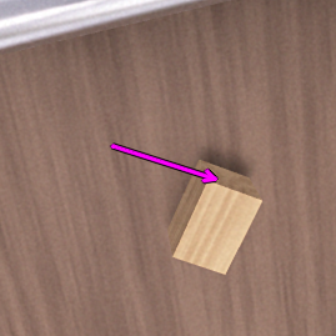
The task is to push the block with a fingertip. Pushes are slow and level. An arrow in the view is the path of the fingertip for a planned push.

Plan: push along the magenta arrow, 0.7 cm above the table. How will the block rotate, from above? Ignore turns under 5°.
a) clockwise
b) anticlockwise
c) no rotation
a
